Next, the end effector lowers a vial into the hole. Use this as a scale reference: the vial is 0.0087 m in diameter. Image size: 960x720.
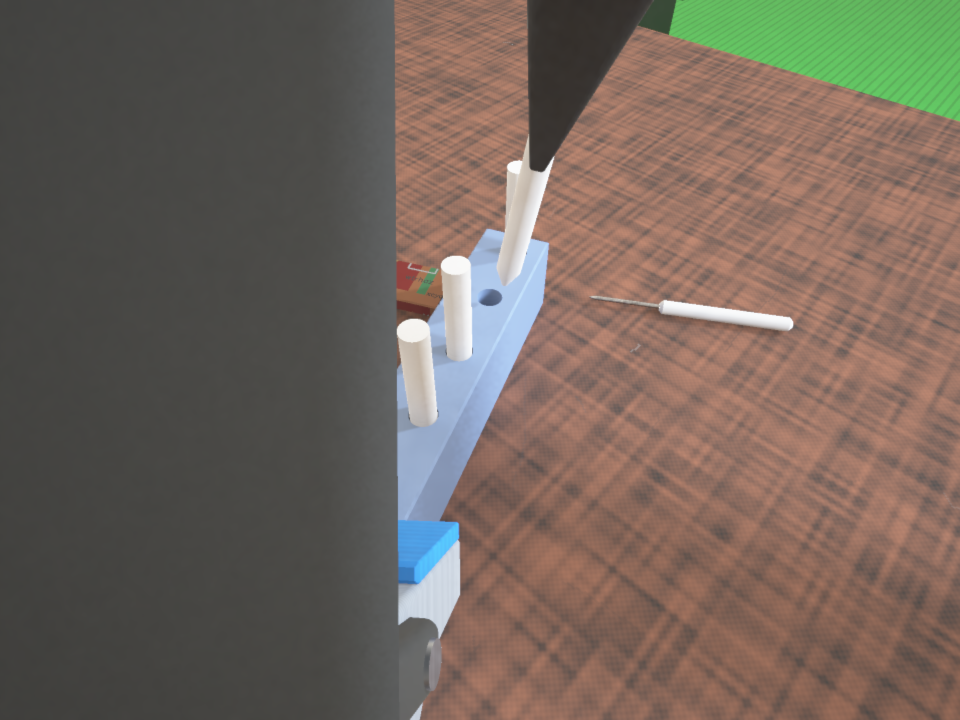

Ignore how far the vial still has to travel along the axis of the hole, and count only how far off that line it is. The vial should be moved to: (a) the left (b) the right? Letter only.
a

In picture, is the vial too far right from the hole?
Yes

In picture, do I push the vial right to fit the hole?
No

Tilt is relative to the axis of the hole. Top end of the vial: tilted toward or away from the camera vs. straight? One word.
toward

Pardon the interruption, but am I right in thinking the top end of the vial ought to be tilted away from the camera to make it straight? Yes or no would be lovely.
Yes

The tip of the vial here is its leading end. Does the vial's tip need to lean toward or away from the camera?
It needs to lean toward the camera.

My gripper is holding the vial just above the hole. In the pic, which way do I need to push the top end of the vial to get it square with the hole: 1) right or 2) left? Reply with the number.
2

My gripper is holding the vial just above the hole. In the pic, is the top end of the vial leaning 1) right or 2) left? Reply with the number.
1

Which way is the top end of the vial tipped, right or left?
It's tipped right.
